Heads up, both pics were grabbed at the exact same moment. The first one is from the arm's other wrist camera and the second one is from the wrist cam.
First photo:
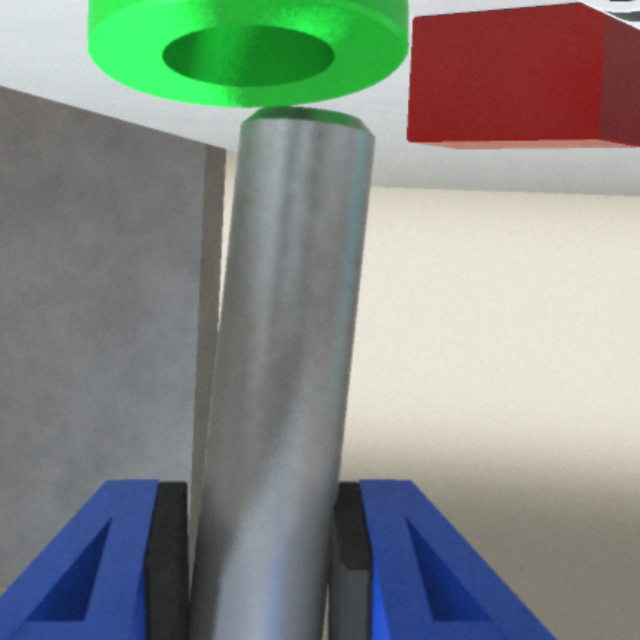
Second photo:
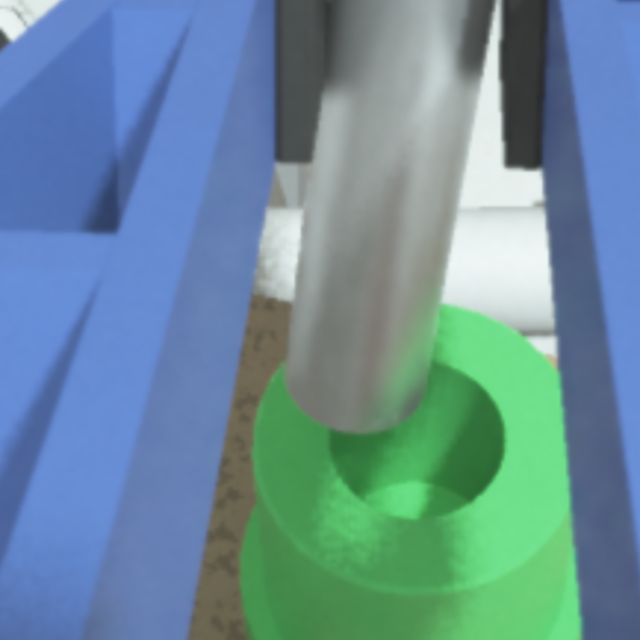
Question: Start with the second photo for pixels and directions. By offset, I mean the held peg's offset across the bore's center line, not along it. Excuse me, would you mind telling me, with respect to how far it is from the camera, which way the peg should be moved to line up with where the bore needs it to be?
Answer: Nearer the camera
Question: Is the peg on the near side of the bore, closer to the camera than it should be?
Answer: No
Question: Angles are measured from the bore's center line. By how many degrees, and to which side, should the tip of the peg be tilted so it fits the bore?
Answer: 6° to the right
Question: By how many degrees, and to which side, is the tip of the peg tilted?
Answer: 6° to the left
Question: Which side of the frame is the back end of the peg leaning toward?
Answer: Right
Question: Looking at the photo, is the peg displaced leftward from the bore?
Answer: Yes
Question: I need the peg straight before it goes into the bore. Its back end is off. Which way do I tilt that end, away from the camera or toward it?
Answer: Toward the camera.
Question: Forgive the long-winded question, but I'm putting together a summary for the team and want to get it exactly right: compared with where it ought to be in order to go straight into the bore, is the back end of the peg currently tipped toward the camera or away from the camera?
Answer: Away
